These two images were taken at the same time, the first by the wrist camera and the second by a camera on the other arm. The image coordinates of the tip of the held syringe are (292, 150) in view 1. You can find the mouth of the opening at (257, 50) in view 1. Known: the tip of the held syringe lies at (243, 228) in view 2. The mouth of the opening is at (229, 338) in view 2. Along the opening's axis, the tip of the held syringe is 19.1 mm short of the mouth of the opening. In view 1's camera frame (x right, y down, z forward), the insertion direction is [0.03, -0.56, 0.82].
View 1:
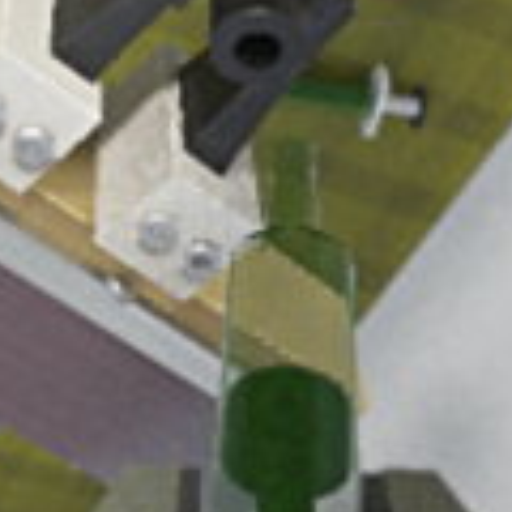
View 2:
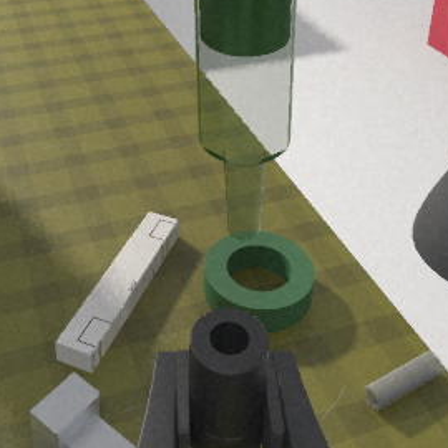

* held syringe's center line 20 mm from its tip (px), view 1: (290, 290)
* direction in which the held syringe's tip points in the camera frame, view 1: [0.08, -0.57, 0.82]
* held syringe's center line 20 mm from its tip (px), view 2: (244, 119)
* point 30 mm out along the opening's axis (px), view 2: (236, 184)
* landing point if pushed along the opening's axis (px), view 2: (239, 321)
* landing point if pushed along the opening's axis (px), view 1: (286, 43)
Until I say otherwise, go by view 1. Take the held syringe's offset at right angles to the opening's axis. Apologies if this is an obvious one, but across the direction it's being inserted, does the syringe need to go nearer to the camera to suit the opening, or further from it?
further
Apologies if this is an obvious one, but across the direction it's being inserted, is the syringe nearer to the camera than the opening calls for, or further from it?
nearer
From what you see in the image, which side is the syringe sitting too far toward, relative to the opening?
The right
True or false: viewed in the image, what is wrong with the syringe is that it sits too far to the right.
True
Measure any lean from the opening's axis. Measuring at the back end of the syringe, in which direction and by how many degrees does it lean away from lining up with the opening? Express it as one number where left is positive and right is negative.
+3.2°
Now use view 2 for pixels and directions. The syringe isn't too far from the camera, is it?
Yes, it is.
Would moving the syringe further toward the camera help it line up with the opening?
Yes
